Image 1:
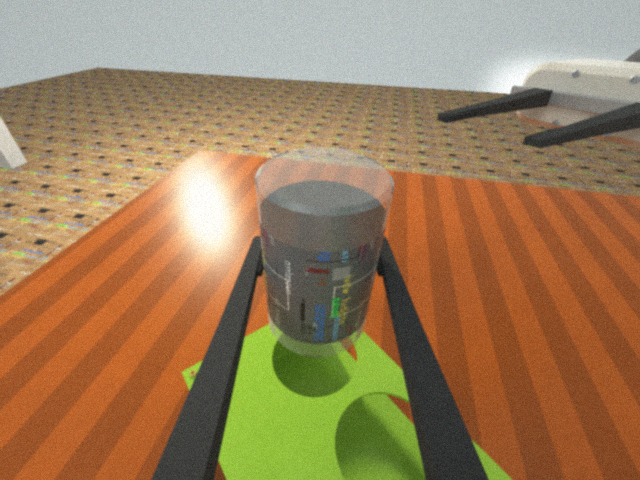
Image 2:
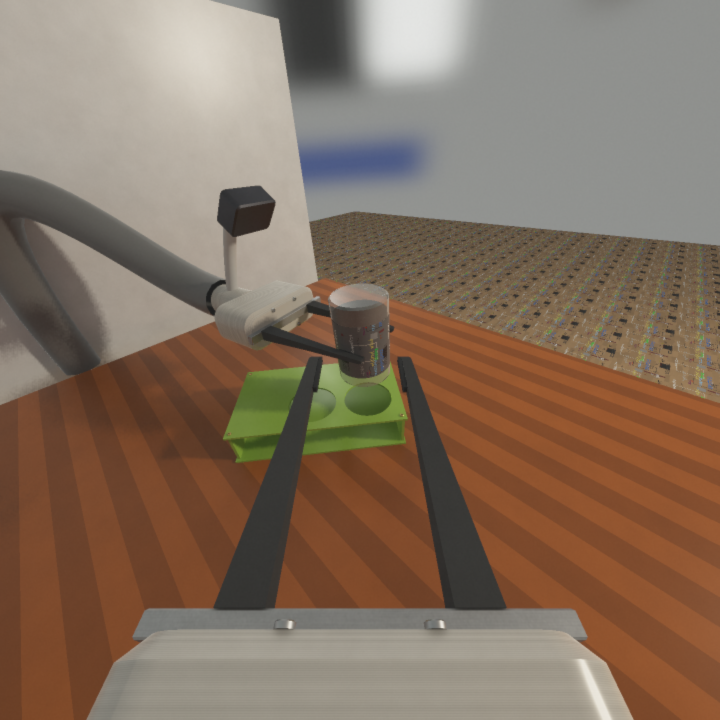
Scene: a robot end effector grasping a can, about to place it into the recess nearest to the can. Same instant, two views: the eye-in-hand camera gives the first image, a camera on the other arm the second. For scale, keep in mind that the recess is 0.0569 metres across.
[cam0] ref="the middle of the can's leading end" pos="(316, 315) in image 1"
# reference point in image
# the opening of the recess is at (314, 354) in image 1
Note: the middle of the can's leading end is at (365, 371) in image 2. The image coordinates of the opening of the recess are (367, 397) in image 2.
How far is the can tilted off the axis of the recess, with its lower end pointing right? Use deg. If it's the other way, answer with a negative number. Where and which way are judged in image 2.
1

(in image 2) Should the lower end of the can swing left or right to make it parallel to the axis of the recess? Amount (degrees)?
1° left

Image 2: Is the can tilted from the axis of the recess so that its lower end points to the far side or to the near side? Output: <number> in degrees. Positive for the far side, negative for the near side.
1

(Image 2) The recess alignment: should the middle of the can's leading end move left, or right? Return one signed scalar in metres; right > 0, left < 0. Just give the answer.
0.0014

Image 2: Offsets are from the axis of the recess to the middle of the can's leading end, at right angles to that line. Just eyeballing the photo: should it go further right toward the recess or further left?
It should go further right.
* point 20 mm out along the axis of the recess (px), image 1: (315, 336)
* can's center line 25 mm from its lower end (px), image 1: (318, 285)
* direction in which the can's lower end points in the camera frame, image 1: [-0.04, 0.78, 0.62]
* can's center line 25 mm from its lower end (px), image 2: (363, 352)
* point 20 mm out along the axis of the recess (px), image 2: (367, 385)
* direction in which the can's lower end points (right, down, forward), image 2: [0.08, 0.79, 0.61]
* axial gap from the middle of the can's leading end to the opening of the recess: 0.0418 m
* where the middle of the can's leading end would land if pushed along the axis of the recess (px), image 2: (366, 398)
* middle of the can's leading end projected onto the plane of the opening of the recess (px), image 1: (316, 355)
